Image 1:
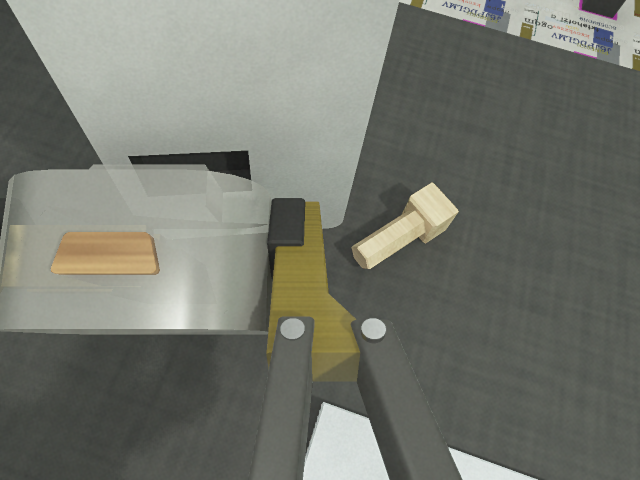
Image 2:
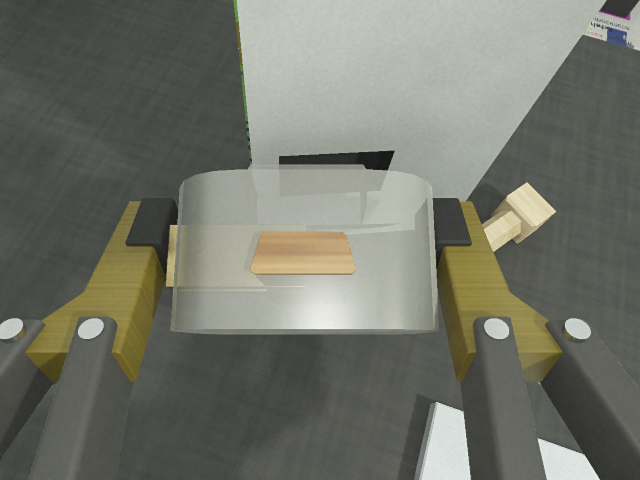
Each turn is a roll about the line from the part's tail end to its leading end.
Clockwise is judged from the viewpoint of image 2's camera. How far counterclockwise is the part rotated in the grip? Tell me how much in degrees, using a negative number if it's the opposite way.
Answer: 0
